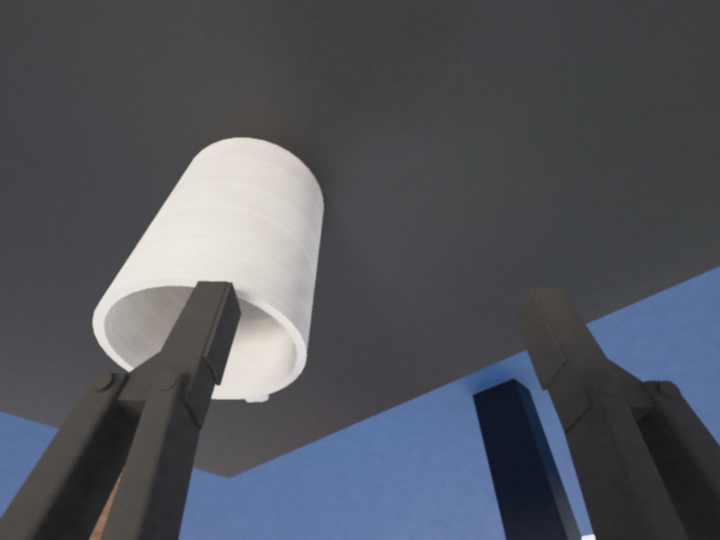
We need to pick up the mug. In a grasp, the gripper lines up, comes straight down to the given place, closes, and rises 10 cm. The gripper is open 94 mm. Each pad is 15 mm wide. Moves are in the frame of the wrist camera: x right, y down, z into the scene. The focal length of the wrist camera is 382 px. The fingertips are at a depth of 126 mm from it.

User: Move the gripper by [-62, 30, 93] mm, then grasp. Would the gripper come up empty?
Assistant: No.
